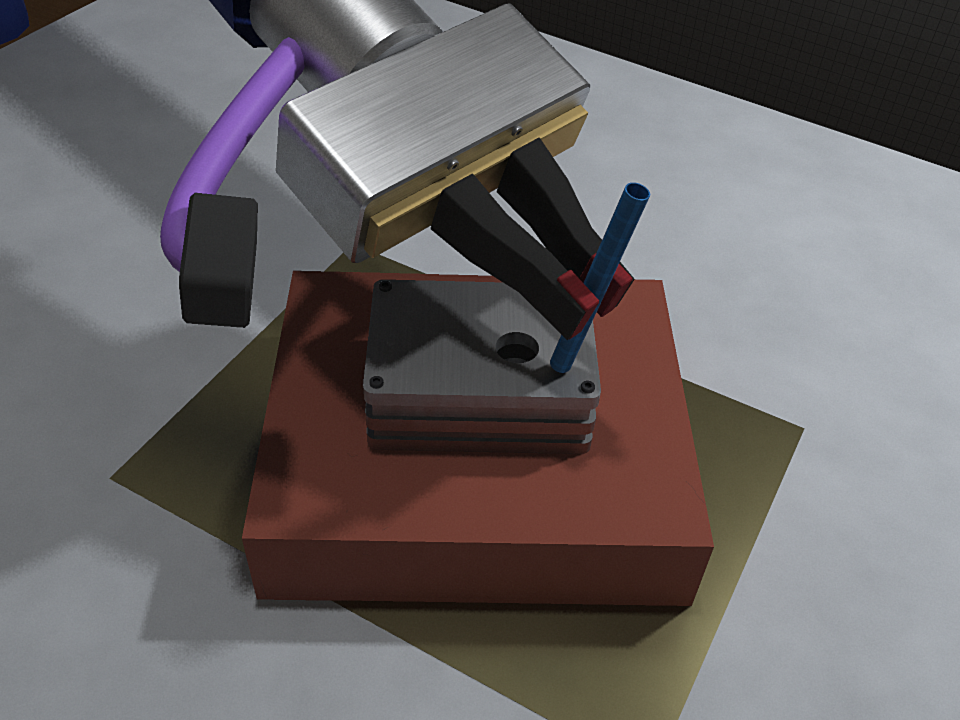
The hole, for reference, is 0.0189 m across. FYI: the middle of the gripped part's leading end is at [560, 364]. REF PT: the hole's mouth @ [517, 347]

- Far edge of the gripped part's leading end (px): [561, 356]
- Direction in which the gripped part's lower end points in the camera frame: [-0.22, 0.63, 0.74]
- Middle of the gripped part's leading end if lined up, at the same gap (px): [517, 342]
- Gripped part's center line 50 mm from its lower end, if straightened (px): [572, 275]
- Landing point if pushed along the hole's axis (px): [559, 369]

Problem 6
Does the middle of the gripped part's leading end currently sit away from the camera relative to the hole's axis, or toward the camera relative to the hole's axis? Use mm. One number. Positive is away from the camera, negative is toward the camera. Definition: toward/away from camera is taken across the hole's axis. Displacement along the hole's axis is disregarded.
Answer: -10.1

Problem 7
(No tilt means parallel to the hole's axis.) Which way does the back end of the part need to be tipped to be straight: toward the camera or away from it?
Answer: The back end needs to be tipped away from the camera.

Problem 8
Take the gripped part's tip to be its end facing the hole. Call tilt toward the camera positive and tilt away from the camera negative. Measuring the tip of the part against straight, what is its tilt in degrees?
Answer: -1.7°

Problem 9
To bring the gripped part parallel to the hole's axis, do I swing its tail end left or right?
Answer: Left

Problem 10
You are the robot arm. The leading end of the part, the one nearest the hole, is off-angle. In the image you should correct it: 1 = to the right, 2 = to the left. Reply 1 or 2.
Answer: 1
